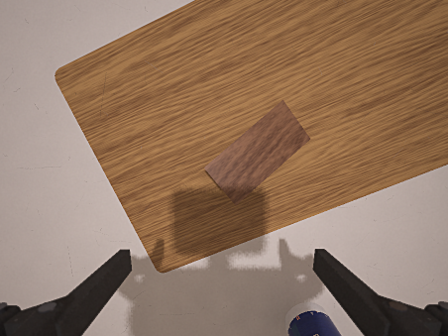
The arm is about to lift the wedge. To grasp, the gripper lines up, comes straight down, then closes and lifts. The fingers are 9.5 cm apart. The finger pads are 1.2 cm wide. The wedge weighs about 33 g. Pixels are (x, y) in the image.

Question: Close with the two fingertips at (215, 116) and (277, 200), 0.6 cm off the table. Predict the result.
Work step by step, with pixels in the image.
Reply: Way in: clear.
The fingers overlap it by 1.2 cm from their tips.
Width at the pads: 4.2 cm
Once gripped, the pads press on it head-on.
Weight: about 33 g
Center of mass: (248, 161), 0.0 cm horizontally from the middle of where it's gripped
The pads can hold that.
Answer: It's held firmly, and lifts cleanly.
